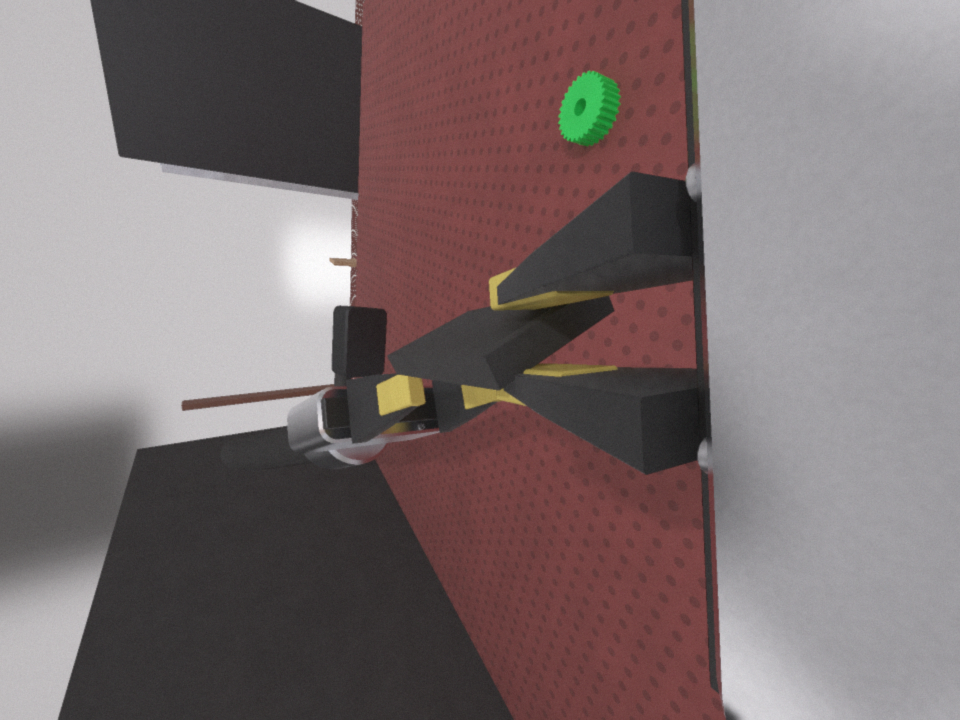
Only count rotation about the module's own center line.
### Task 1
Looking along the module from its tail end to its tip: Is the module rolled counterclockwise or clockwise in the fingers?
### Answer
Counterclockwise

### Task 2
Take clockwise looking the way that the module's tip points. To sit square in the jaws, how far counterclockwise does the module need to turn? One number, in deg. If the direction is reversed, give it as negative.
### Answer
-24

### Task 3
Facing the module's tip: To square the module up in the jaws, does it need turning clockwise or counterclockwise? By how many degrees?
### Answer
24 deg counterclockwise
